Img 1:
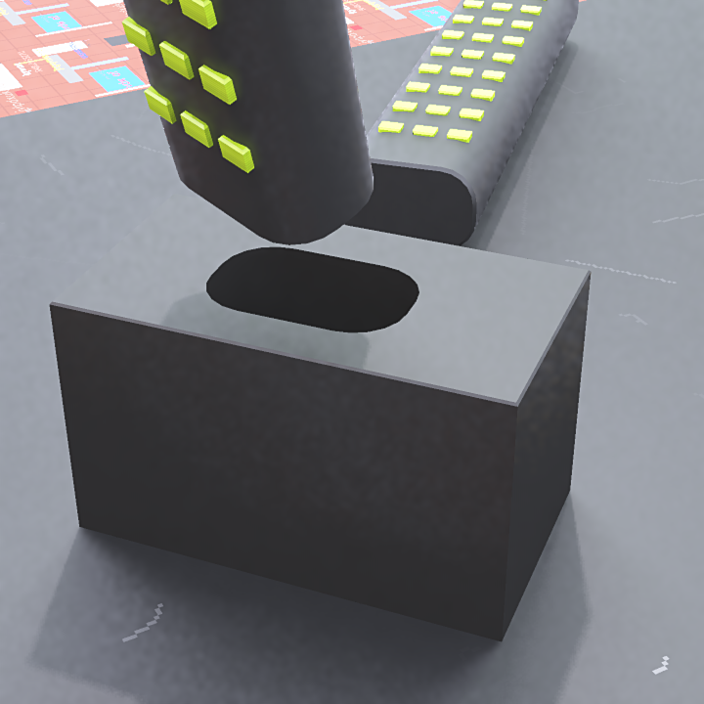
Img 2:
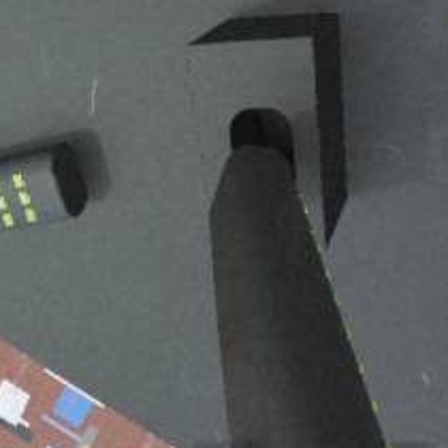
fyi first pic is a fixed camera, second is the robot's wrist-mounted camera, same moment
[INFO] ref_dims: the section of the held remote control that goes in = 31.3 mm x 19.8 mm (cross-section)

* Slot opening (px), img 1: [312, 287]
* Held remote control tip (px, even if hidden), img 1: [274, 176]
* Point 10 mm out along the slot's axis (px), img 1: [310, 229]
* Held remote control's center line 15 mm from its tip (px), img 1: [255, 99]
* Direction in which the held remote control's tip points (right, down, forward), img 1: [0.13, 0.62, 0.77]
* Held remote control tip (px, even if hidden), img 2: [248, 193]
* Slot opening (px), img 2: [262, 154]
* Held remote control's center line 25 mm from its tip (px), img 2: [255, 227]
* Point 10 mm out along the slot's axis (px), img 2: [254, 166]
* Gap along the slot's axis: 17.4 mm
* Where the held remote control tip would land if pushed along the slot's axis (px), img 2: [263, 171]
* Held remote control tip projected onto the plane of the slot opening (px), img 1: [278, 279]

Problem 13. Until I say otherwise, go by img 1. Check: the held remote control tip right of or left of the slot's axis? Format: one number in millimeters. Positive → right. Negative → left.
-5.2

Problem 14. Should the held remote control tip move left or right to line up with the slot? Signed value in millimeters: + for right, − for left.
5.2

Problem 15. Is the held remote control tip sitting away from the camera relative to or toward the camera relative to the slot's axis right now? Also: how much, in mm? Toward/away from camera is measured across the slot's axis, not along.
2.7 mm away

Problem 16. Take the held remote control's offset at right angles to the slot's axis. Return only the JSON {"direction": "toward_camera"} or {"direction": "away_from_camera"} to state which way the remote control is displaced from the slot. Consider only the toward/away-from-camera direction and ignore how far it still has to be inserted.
{"direction": "away_from_camera"}

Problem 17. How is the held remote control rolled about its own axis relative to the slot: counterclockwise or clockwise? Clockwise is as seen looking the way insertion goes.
Clockwise

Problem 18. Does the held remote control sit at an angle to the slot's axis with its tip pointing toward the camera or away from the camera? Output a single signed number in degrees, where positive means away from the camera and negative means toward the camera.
18

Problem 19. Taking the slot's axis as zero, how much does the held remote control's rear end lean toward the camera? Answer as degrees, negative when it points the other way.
18
